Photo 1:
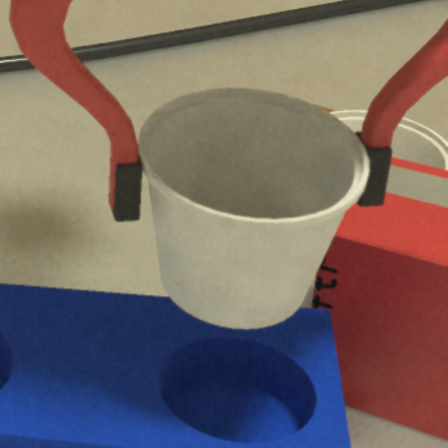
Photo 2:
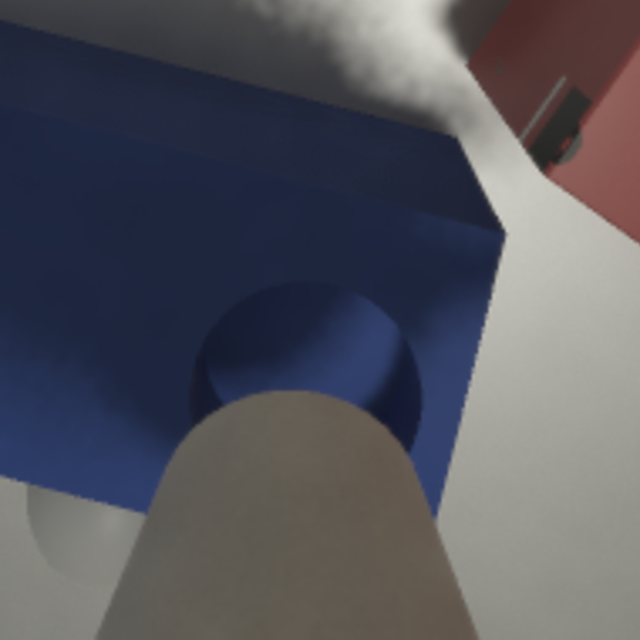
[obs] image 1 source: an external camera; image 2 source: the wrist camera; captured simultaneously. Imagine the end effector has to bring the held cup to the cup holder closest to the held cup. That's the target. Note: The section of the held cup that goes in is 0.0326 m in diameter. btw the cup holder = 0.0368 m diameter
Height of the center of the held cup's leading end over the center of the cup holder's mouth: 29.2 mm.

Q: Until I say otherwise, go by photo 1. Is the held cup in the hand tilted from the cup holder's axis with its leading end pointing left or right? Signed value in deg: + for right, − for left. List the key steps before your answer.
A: Leading end at x=231, y=279
30 mm back along its center line: x=246, y=179
If it were straight, that would be at x=242, y=172
The difference has a component of 5.1 px right
At about 4.72 px/mm, that's 5.1 / 4.72 = 1.1 mm
Its back end leans asin(1.1 / 30) = 2° that way, so its leading end points left
Answer: -2
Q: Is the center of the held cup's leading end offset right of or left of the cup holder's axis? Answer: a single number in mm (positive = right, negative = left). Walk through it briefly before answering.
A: Leading end at x=231, y=279, cup holder at x=236, y=387
Gap along the axis ≈ 29.2 mm
Pushed straight in, it lands at x=222, y=372
Its miss has a component of 15.1 px left
Scale that way ≈ 4.32 px/mm
Offset = 15.1 / 4.32 = 3.5 mm
Answer: -3.5
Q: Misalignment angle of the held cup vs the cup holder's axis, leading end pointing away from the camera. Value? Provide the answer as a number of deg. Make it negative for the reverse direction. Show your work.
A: Leading end at x=231, y=279
30 mm back along its center line: x=246, y=179
If it were straight, that would be at x=242, y=172
The difference has a component of 5.5 px towards the camera
At about 2.47 px/mm, that's 5.5 / 2.47 = 2.2 mm
Its back end leans asin(2.2 / 30) = 4° that way, so its leading end points away from the camera
Answer: +4
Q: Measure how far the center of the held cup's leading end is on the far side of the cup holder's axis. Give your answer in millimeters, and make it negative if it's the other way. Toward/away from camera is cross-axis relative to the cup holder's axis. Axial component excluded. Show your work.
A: Photo 1: leading end at x=231, y=279, cup holder at x=236, y=387
Photo 2: leading end at x=290, y=518, cup holder at x=305, y=398
Let g be the gap along the axis, d the offset away from photo 1's camera, and s the offset to the right in photo 1
s ≈ -3.5 mm
In photo 1 it looks 24.7 mm out along the axis: 0.74 g + 0.67 d = 24.7
In photo 2 it looks 11.8 mm out along the axis: 0.56 g - 0.78 d + 0.28 s = 11.8
Solving: g = 29.2 mm, d = 4.6 mm
Answer: +4.6
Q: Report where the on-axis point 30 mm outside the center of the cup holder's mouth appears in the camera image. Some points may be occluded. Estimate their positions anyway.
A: x=246, y=290
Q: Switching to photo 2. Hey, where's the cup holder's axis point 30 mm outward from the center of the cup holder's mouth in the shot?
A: x=304, y=570
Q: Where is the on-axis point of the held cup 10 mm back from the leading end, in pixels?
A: x=288, y=602
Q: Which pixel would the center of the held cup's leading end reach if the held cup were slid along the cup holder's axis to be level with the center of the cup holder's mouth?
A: x=294, y=363
